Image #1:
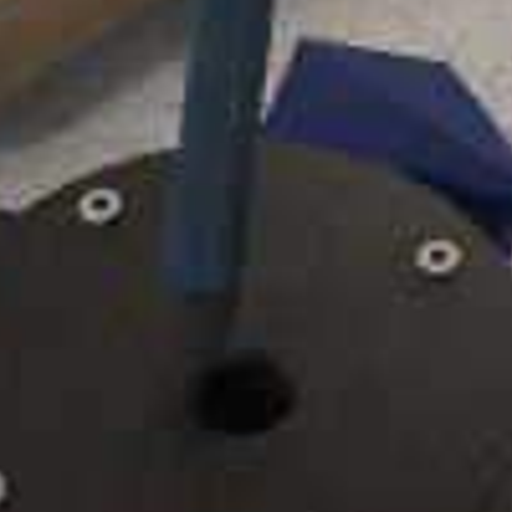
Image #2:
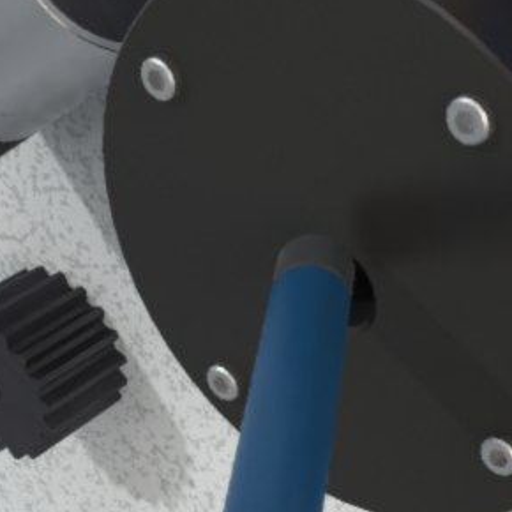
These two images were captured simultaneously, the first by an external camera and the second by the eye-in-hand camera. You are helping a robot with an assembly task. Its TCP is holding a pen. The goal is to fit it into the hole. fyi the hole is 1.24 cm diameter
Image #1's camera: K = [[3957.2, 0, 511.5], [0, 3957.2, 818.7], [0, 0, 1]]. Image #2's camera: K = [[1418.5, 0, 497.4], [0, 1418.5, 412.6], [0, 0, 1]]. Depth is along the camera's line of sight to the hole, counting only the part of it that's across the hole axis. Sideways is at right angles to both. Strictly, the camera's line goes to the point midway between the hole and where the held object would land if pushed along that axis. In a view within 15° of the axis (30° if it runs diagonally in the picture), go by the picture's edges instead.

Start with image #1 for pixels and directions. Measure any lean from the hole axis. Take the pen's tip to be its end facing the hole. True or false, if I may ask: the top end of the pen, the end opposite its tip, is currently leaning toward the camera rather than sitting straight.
False
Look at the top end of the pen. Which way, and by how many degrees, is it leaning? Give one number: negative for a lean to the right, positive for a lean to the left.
-17.4°
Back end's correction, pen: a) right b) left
b
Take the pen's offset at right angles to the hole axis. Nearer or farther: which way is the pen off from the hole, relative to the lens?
Farther
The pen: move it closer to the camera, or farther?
Closer
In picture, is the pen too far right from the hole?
No
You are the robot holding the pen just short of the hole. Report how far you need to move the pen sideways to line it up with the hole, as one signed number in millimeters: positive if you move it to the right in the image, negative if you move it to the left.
+4.8 mm
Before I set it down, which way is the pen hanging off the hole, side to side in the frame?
Left
